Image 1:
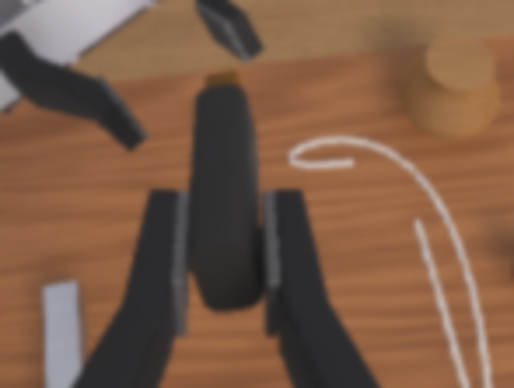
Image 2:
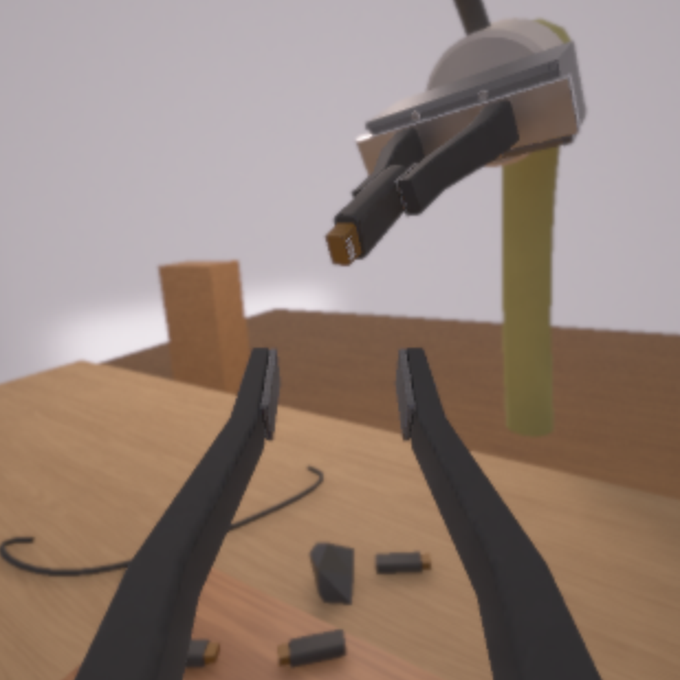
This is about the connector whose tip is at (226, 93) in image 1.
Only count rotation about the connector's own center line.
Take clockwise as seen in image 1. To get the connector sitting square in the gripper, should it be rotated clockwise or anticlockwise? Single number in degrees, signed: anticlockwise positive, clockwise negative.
-12
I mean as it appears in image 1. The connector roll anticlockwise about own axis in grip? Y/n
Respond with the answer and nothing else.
Yes
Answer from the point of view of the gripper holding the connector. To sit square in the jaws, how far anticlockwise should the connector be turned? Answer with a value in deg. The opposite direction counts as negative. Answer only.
-12
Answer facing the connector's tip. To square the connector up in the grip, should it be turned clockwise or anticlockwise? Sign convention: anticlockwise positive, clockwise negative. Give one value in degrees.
+12
